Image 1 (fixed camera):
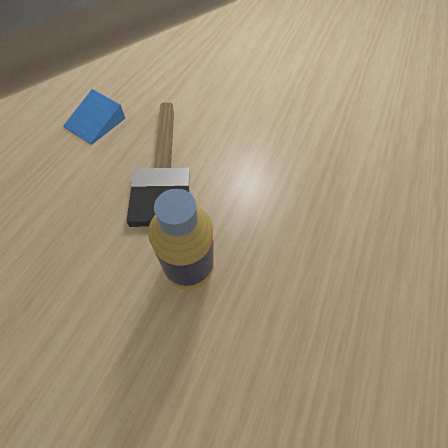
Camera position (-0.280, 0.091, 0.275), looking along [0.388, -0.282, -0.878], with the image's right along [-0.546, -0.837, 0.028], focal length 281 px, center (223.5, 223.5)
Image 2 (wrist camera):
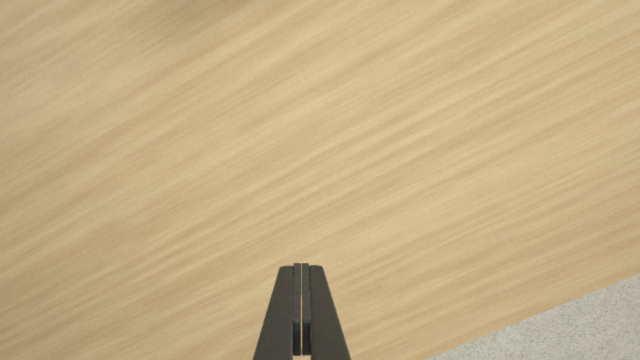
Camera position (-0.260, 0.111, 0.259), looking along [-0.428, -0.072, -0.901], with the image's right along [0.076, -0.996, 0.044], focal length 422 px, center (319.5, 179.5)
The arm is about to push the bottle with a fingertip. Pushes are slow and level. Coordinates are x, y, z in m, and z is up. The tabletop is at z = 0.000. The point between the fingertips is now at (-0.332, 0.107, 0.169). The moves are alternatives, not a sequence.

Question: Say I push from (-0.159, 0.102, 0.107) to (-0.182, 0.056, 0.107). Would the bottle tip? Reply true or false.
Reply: true

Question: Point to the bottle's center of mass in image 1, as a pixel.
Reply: (184, 246)

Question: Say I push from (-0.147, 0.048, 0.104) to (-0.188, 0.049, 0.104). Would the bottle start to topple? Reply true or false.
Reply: true
